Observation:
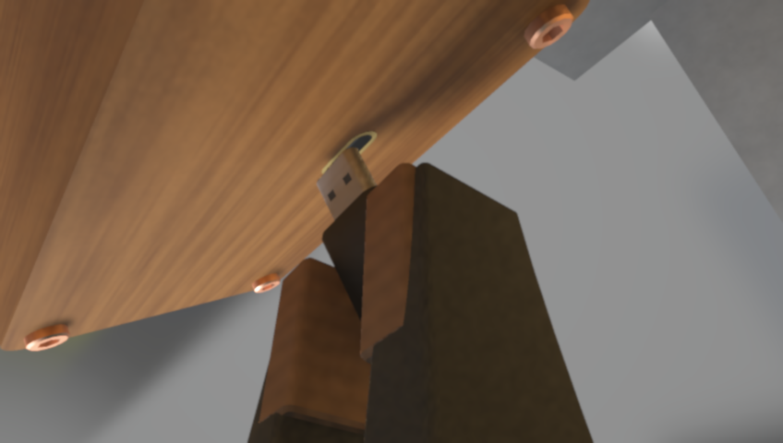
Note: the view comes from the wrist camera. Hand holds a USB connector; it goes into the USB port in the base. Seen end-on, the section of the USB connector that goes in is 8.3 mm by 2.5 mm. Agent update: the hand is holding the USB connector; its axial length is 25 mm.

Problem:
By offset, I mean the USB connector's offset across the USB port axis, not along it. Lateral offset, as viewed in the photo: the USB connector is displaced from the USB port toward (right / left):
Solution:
Left

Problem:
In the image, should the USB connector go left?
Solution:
No

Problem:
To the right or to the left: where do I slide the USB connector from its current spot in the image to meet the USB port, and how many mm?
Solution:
To the right, 2 mm

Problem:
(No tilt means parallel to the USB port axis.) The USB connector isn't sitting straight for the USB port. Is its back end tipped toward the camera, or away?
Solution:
Toward

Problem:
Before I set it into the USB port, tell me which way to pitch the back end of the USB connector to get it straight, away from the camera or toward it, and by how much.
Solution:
Away from the camera by 3°

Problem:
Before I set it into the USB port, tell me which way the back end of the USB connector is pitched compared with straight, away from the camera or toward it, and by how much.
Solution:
Toward the camera by 3°

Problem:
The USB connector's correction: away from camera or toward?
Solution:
Away from the camera.

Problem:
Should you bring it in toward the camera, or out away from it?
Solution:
Out away from it
